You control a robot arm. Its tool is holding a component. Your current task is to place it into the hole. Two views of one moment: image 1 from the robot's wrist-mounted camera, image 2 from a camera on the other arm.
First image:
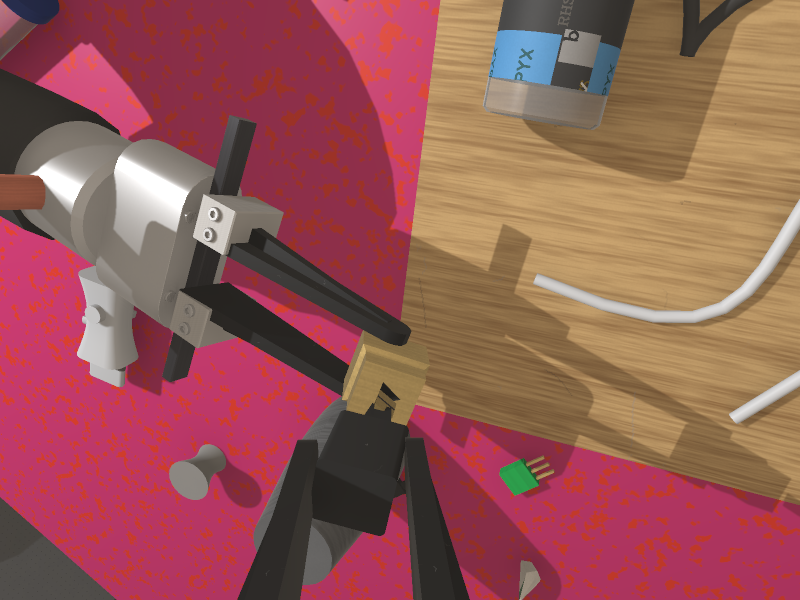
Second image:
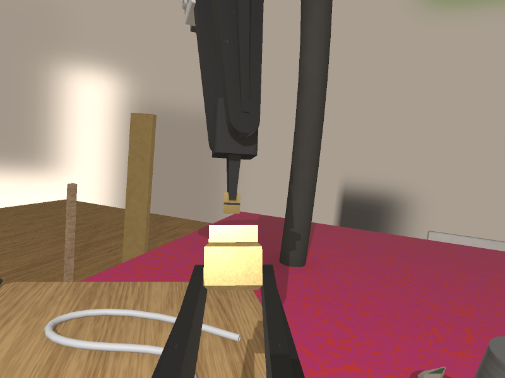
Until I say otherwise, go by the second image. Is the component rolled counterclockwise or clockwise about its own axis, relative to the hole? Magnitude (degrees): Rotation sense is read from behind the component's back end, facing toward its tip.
counterclockwise, 9.3°

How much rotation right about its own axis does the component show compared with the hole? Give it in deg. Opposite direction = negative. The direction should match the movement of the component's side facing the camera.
9.3

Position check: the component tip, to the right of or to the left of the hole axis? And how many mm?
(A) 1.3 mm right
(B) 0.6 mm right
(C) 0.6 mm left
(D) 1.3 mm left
D

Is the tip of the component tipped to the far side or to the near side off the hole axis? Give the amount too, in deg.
far side, 10.1°

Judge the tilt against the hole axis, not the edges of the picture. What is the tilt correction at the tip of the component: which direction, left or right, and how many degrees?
Right, 2.3°

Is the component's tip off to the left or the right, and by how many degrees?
The left, 2.3°

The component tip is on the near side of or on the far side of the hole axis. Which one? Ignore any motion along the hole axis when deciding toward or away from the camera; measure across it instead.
near side
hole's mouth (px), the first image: [385, 395]
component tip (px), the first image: [384, 400]
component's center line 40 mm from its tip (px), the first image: [355, 484]
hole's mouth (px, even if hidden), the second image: [234, 227]
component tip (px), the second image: [231, 213]
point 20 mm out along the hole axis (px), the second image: [234, 179]
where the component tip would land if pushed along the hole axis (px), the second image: [231, 227]
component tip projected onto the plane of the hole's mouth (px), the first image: [384, 390]

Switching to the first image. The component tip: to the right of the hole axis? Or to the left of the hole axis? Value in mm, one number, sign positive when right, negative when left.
-0.5

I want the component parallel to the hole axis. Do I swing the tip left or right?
left

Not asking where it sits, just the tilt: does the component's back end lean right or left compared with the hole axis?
left

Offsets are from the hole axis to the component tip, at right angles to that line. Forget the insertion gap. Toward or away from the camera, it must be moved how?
Away from the camera

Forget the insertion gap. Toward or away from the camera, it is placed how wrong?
Too much toward the camera
